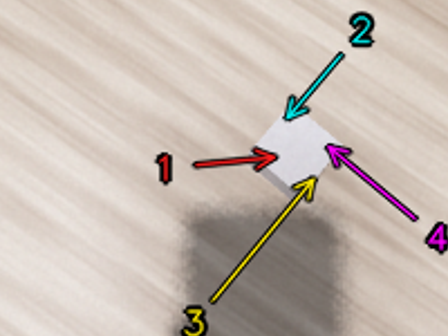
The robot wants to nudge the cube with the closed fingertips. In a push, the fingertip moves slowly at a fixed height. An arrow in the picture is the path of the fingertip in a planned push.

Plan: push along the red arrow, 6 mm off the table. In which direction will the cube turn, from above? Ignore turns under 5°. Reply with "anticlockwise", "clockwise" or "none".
none
